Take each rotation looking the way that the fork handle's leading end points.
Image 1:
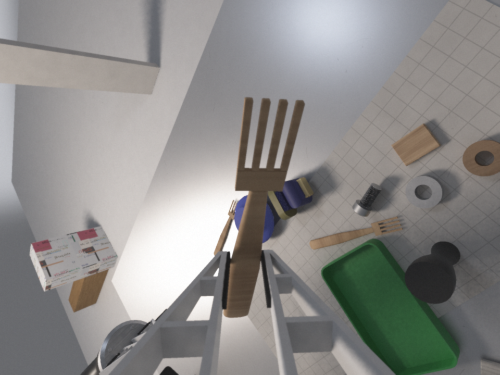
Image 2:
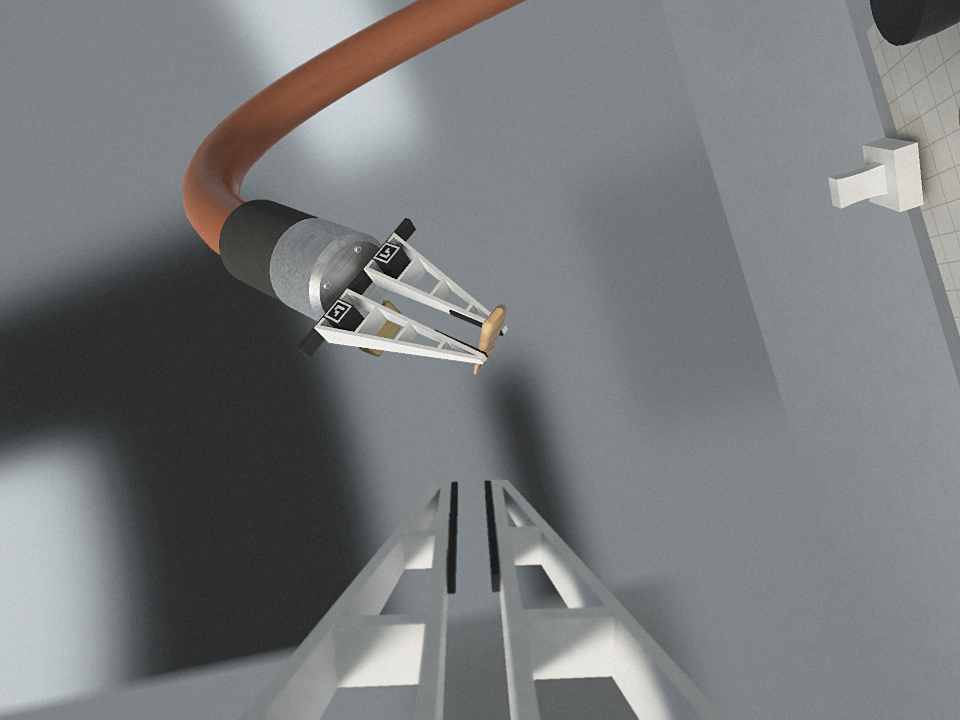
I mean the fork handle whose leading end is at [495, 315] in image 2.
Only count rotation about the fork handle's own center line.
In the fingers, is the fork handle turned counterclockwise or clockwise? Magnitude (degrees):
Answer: counterclockwise, 5 deg
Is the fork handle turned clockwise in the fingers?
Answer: no
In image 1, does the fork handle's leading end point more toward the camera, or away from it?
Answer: away
